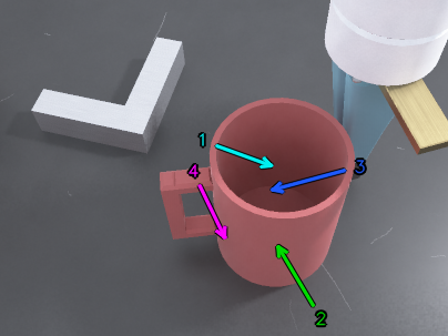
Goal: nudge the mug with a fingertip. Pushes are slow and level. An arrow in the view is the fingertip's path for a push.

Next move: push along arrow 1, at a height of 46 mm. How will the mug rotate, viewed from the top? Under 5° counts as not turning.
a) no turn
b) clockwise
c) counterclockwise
b
